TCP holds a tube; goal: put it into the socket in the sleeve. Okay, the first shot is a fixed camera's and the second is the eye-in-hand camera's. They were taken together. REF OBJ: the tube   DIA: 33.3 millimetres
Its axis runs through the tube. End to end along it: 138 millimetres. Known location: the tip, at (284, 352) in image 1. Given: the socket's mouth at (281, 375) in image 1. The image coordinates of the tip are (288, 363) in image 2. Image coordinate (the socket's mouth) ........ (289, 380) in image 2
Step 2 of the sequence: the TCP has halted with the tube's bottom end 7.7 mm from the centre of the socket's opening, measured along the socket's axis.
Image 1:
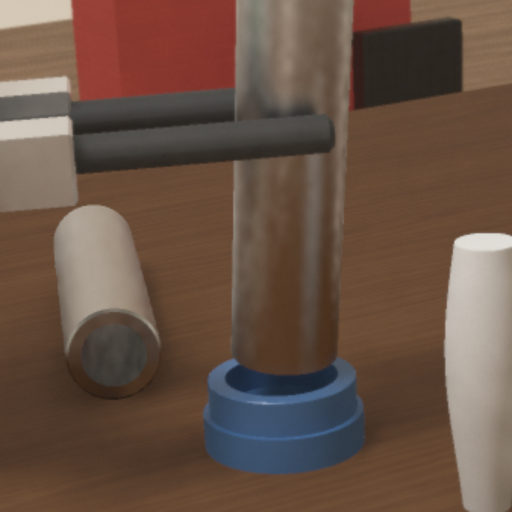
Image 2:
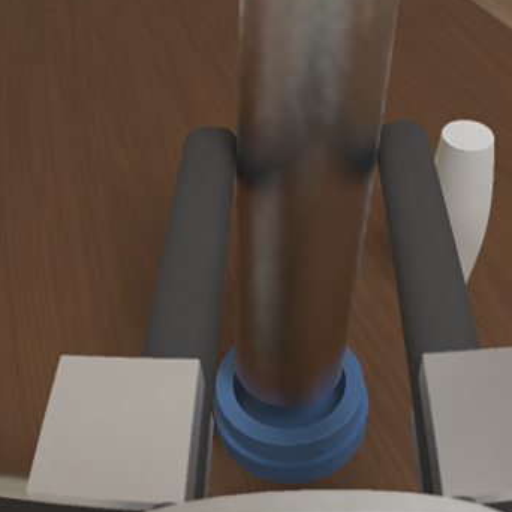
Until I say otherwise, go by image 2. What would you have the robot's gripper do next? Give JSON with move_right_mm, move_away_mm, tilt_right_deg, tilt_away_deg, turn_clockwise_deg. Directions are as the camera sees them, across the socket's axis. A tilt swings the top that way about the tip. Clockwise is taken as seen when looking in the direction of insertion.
{"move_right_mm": -0.1, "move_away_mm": -1.3, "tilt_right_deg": -5, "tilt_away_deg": -3, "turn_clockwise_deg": 0}
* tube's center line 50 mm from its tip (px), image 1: (288, 201)
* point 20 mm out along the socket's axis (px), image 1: (278, 315)
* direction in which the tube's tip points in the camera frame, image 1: [0.01, 0.90, 0.44]
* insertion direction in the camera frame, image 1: [0.08, 0.93, 0.35]
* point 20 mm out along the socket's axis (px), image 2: (286, 343)
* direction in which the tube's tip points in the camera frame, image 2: [-0.05, 0.84, 0.53]
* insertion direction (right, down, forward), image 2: [0.04, 0.81, 0.59]
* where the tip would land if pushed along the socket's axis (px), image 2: (289, 377)
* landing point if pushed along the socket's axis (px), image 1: (285, 374)

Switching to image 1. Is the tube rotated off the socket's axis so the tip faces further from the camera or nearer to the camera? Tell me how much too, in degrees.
further, 4.9°

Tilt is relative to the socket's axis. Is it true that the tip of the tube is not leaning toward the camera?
Yes

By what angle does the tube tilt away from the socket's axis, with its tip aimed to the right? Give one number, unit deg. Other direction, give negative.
-4.1
